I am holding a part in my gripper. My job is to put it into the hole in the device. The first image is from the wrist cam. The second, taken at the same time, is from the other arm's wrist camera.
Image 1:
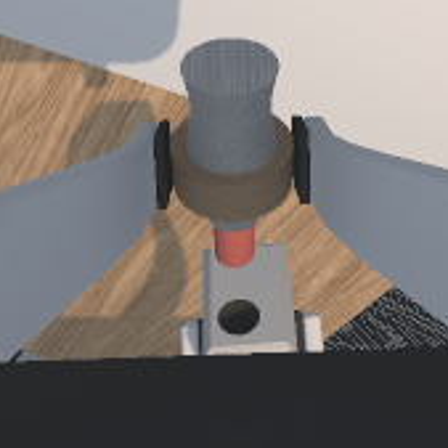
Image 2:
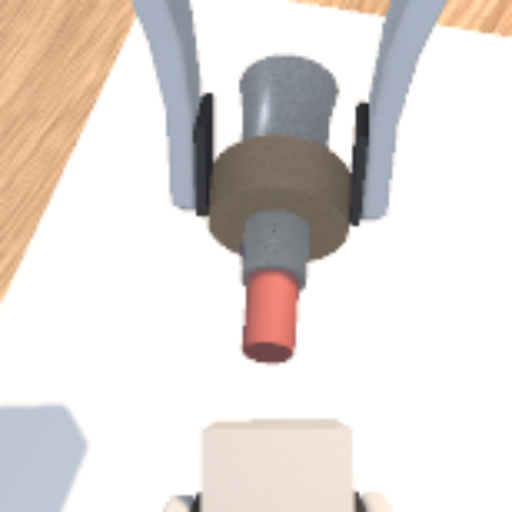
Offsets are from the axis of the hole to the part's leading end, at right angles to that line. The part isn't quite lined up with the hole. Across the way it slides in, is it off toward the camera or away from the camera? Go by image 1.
away
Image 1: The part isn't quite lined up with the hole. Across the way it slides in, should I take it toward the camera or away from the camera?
toward
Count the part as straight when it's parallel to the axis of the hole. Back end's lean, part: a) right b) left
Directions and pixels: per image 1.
a
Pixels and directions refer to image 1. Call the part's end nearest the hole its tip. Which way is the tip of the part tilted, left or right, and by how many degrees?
Left, 5 degrees
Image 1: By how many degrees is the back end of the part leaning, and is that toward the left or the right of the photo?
5°, toward the right.
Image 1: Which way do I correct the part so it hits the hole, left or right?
left
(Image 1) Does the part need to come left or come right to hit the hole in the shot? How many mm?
Left, 1 mm
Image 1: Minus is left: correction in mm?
-1 mm
